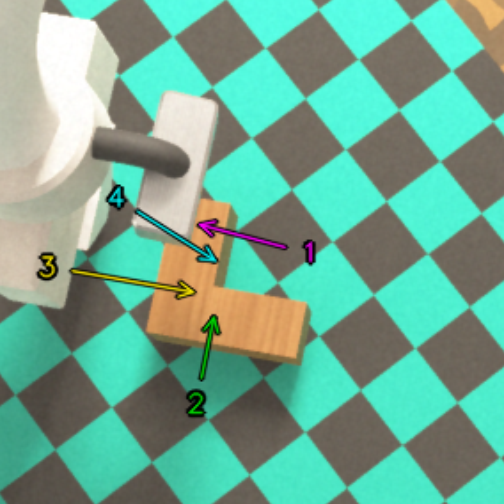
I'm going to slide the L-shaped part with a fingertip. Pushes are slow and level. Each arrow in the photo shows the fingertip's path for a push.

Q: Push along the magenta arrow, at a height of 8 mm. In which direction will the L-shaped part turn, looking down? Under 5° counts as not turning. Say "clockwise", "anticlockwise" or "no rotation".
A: anticlockwise
